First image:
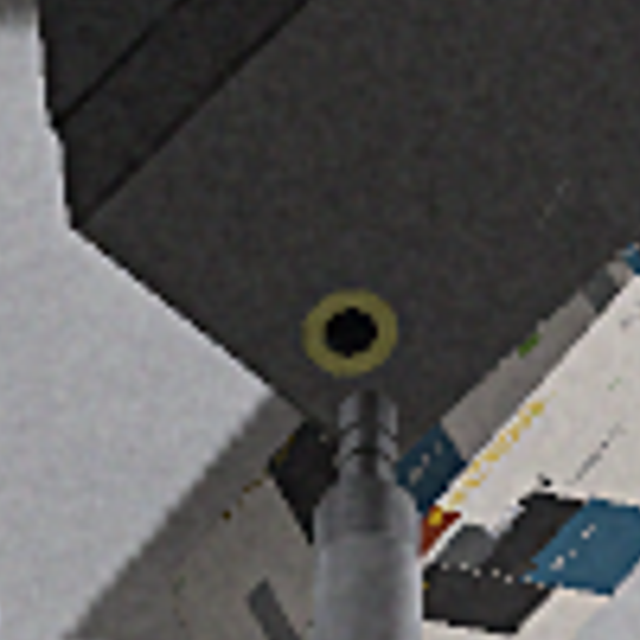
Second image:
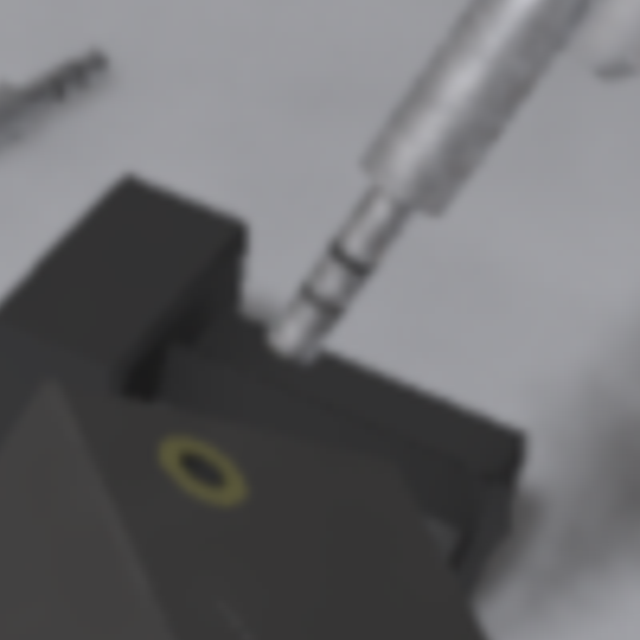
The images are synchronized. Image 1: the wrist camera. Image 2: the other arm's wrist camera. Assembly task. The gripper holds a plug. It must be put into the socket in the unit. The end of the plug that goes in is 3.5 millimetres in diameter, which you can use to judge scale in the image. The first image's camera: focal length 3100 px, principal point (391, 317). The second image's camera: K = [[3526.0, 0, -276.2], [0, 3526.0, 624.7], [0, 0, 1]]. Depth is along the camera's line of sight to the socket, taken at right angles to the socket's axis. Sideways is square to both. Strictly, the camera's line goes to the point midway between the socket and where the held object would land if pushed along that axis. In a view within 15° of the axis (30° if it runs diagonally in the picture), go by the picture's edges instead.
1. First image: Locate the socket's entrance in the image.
(350, 332)
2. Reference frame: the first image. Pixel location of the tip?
(367, 409)
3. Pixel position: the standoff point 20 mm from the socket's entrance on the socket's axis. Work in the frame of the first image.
(387, 476)
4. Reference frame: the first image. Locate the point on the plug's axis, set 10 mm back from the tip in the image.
(366, 486)
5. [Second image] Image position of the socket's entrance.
(202, 470)
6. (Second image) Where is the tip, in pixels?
(285, 351)
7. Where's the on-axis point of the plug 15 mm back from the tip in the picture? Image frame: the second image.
(410, 174)
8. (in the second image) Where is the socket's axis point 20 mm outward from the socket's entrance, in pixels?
(353, 253)
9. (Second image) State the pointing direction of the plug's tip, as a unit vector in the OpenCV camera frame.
[-0.48, 0.75, 0.46]
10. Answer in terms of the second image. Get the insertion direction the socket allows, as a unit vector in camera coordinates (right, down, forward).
[-0.43, 0.70, 0.57]
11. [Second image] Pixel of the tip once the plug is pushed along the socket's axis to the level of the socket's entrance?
(203, 469)
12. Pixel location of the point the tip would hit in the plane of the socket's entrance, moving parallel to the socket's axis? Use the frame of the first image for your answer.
(347, 332)
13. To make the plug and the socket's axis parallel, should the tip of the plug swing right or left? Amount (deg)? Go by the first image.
left, 7.3 degrees
